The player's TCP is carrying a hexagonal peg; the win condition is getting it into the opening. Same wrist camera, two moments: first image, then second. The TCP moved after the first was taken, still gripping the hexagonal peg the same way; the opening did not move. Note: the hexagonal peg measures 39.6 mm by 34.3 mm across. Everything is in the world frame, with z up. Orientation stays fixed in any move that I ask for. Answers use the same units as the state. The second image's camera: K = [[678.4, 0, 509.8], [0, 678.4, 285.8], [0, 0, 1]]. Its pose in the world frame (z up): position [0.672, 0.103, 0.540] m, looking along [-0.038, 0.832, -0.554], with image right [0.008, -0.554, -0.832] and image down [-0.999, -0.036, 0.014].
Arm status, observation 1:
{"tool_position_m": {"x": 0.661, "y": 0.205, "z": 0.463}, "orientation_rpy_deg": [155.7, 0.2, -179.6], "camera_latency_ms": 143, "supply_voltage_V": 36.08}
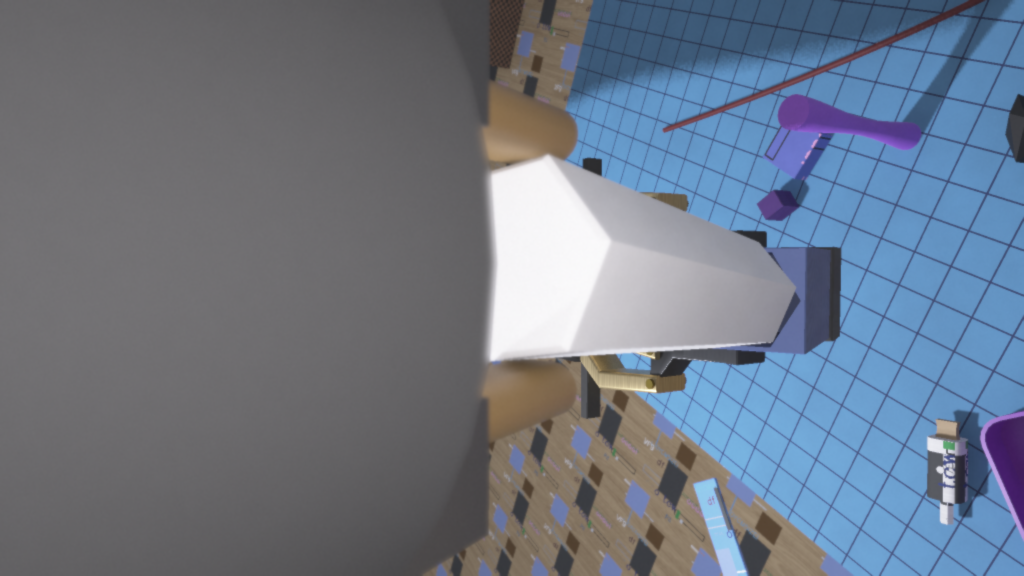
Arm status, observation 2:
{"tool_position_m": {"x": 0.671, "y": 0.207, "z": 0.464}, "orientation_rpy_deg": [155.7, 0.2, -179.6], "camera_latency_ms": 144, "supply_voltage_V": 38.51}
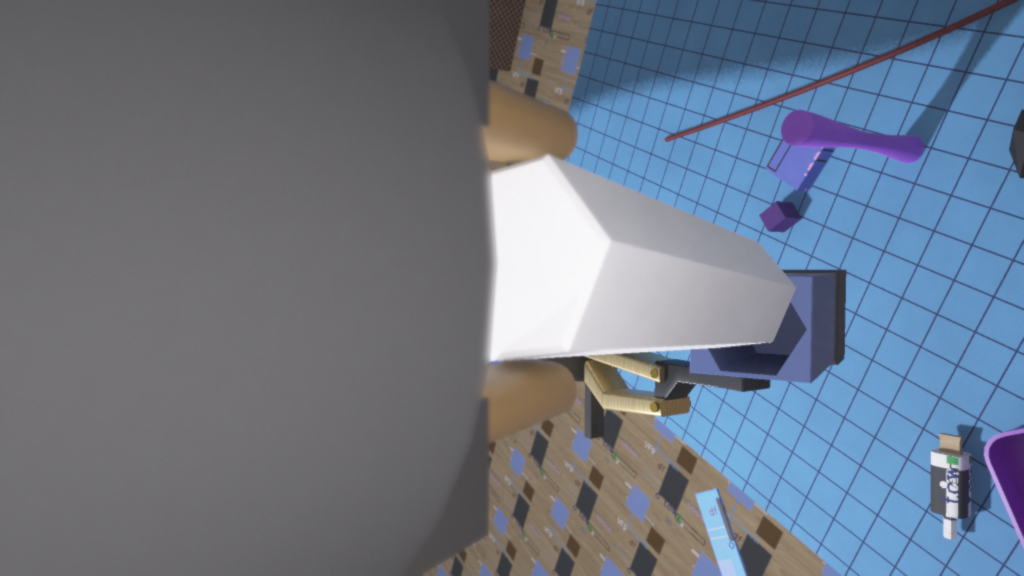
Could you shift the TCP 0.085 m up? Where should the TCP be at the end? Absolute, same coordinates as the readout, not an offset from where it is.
{"x": 0.671, "y": 0.207, "z": 0.549}
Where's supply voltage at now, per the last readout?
38.51 V
